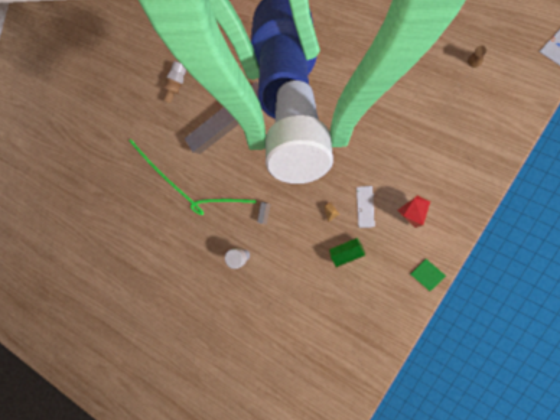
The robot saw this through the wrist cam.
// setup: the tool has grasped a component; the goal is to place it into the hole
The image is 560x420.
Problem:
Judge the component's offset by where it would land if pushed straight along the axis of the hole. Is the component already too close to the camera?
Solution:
Yes
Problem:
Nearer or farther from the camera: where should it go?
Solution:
farther
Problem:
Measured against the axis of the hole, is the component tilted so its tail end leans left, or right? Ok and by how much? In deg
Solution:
0°
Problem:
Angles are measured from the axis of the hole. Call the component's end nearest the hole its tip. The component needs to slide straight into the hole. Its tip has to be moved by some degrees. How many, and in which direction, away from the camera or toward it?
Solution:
11 degrees, away from the camera.
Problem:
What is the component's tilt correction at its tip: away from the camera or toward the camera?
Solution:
The tip needs 11° away from the camera.
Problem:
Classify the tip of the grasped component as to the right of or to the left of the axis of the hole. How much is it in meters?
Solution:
0.005 m right
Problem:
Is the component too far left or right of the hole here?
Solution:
right
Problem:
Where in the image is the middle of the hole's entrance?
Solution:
(283, 97)
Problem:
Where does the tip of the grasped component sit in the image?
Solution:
(295, 95)
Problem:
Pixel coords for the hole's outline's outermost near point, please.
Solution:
(282, 77)
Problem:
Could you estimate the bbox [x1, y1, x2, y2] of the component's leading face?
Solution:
[277, 80, 312, 109]
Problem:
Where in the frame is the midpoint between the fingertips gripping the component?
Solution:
(297, 142)
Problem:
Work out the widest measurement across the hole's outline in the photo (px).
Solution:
43
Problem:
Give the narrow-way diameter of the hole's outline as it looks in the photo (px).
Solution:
39
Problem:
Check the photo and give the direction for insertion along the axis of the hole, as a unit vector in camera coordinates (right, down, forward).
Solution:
[0.00, -0.76, 0.65]
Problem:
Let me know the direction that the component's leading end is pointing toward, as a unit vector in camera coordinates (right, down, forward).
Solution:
[-0.02, -0.87, 0.49]
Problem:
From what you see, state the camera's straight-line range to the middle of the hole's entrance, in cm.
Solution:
17.7 cm
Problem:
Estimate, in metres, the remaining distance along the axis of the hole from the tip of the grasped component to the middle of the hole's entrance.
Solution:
0.003 m
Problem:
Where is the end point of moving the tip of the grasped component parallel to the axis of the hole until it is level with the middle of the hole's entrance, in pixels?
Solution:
(294, 92)
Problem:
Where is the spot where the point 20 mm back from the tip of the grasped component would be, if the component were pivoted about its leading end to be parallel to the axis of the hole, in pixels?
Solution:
(296, 121)
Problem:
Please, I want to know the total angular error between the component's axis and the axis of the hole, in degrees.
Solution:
11
